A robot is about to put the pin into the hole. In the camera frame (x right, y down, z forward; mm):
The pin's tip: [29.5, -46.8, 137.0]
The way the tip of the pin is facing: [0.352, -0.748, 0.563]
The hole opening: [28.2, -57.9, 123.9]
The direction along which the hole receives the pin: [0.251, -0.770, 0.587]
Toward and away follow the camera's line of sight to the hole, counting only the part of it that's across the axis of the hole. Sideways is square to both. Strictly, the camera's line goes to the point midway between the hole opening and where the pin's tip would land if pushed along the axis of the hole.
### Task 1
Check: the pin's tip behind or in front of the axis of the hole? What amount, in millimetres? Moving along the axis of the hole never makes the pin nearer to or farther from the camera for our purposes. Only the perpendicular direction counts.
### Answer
behind, 17.0 mm

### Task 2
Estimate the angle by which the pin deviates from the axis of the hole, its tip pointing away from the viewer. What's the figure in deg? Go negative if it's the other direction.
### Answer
-1

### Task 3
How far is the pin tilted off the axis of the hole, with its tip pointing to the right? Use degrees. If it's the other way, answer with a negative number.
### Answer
6
